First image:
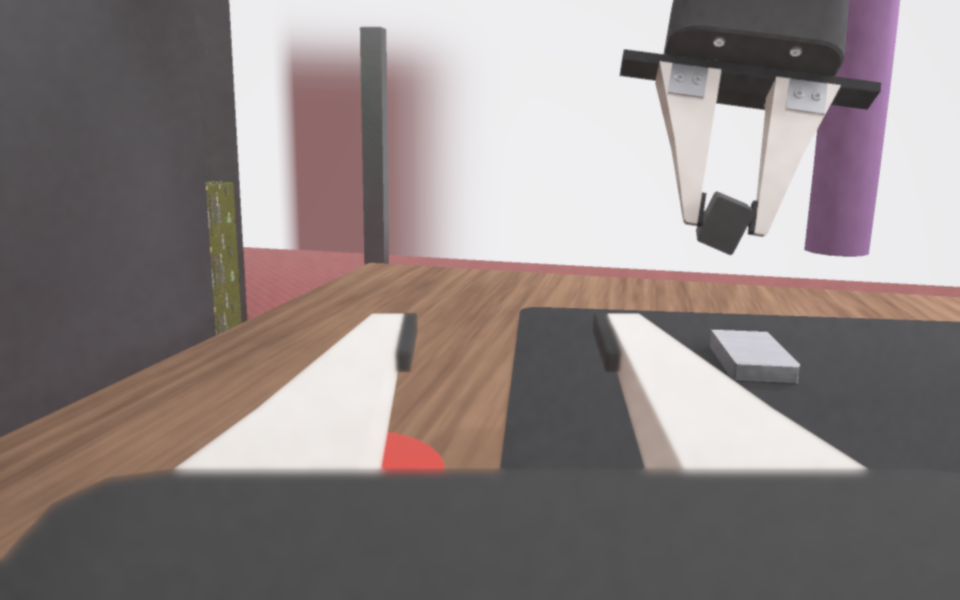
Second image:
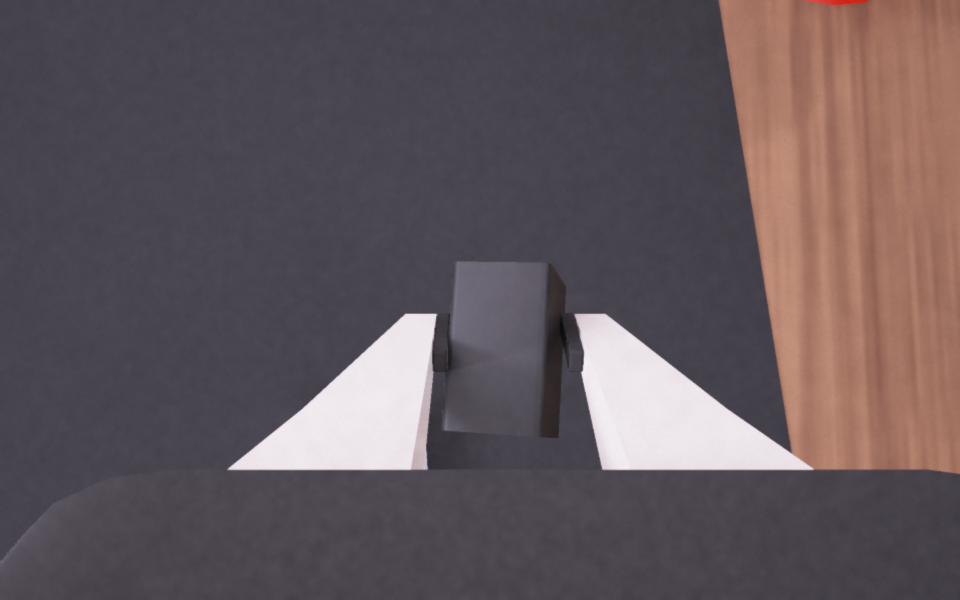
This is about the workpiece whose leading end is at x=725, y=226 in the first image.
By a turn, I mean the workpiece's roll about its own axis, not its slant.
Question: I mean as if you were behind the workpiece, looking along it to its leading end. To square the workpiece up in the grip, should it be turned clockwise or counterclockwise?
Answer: Clockwise
